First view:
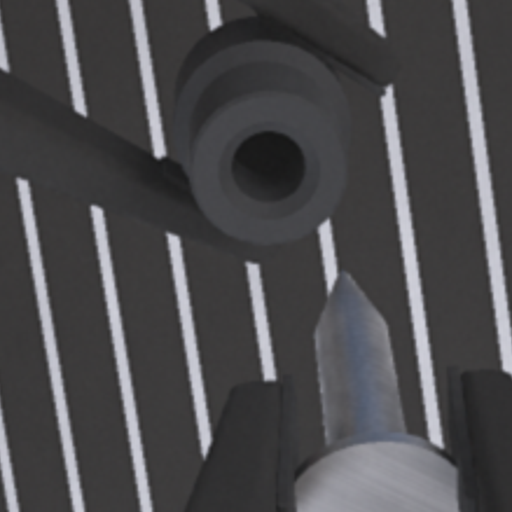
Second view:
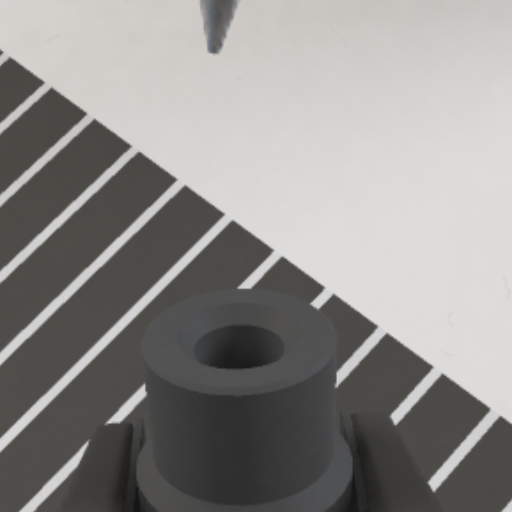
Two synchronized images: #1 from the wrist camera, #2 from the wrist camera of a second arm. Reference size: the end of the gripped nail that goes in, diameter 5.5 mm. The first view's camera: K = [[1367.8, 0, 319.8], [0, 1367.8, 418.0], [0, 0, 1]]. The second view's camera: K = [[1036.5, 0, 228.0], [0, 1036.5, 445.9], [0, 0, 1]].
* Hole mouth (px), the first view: (269, 171)
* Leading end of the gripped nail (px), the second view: (214, 52)
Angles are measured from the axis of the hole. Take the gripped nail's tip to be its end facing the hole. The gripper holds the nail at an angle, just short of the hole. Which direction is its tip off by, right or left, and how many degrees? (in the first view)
Right, 3 degrees
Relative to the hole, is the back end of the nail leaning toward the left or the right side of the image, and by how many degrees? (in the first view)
Toward the left side, 3 degrees
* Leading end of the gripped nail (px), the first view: (342, 274)
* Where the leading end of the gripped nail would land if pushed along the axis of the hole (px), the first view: (322, 192)
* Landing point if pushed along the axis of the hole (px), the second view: (226, 300)
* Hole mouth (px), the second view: (238, 334)
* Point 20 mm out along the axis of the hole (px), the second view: (227, 63)
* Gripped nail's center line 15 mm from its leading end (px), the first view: (359, 388)
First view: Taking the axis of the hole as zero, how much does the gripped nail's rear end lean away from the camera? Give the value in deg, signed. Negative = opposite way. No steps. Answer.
+9
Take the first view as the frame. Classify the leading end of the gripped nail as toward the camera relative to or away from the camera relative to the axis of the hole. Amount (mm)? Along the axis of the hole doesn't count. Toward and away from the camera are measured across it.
3.0 mm away
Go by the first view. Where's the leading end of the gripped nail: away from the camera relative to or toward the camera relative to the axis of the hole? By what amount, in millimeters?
3.0 mm away
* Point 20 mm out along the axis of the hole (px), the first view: (282, 256)
